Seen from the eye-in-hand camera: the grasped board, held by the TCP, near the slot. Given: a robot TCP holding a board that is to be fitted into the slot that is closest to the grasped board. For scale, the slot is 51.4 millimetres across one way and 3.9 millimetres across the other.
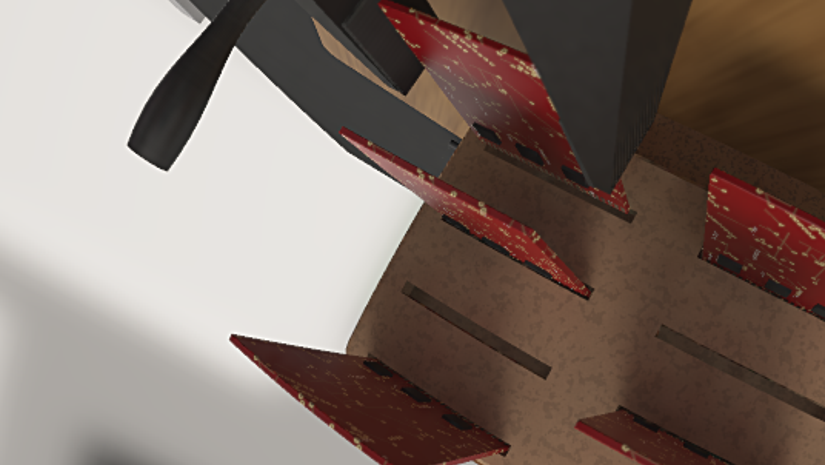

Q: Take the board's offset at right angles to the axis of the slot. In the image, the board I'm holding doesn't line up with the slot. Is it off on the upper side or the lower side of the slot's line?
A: lower
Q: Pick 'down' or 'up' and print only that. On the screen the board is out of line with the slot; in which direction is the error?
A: down
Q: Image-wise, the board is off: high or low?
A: Low
